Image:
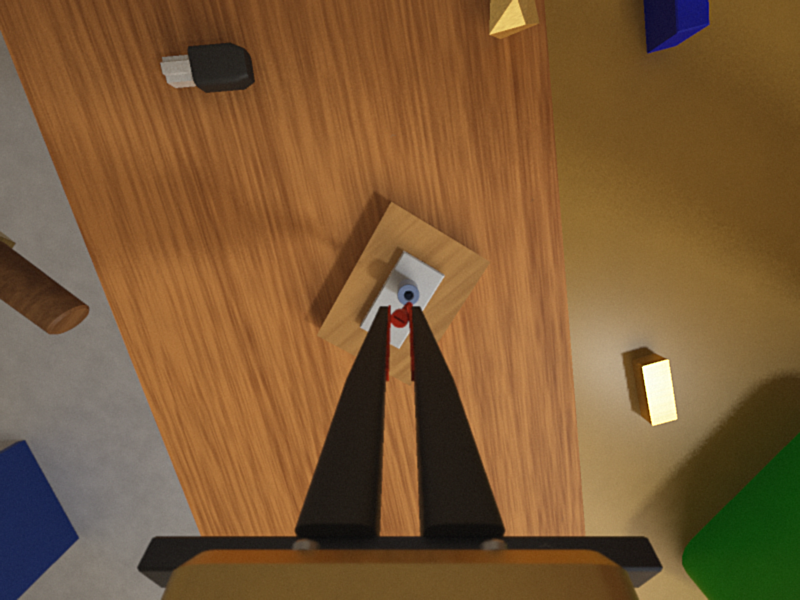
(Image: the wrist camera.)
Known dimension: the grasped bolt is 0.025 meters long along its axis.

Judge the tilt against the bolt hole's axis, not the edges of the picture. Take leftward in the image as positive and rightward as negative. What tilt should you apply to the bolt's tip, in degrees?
11°
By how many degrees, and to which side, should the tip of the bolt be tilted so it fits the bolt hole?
11° to the left
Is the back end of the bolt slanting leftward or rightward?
It slants leftward.
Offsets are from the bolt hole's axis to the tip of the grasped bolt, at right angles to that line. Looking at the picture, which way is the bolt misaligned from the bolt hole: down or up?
Down
